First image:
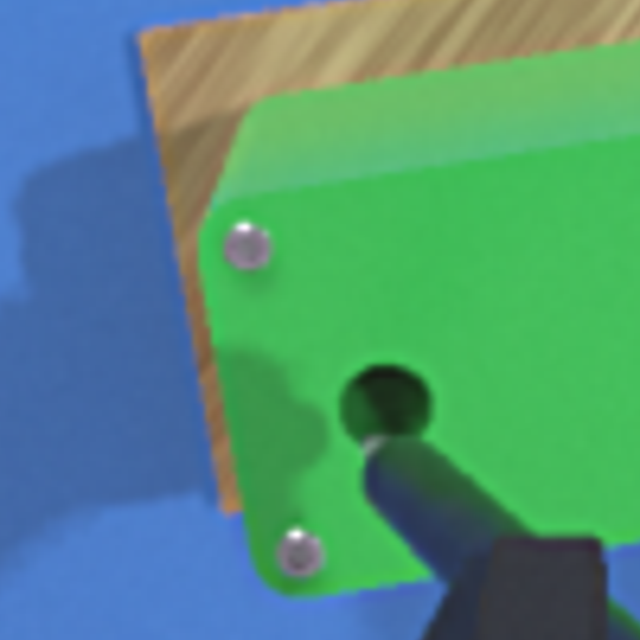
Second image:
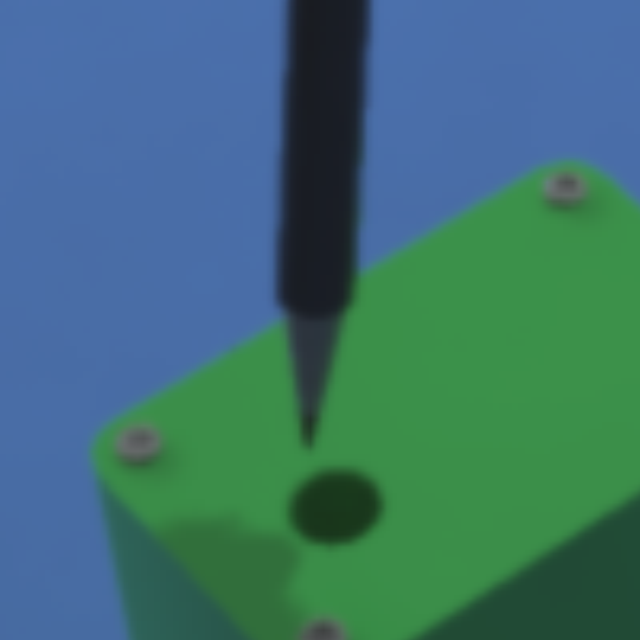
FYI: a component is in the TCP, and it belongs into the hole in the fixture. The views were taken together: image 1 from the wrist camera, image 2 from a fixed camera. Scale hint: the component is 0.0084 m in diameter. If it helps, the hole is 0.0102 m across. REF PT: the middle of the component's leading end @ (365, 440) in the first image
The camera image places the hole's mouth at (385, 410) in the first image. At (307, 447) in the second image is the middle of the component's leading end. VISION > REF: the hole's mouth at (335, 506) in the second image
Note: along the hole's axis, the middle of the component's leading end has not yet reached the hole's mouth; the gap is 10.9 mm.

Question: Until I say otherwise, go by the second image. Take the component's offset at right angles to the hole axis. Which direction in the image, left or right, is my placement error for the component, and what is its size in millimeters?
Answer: Left, 2.0 mm

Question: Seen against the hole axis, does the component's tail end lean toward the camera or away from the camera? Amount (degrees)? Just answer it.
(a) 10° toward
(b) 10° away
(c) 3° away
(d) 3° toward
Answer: b

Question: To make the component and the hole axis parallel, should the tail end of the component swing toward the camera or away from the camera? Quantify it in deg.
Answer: toward, 10°

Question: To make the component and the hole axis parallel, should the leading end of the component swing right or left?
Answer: right

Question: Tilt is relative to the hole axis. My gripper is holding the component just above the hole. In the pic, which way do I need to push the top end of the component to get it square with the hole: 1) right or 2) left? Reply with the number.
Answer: 2
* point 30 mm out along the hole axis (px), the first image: (382, 502)
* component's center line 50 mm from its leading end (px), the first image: (476, 548)
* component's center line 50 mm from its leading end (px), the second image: (326, 48)
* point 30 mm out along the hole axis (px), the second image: (307, 318)
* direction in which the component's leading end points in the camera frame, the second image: [-0.09, 0.86, 0.51]
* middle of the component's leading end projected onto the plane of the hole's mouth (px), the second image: (317, 513)
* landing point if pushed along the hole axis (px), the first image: (366, 409)
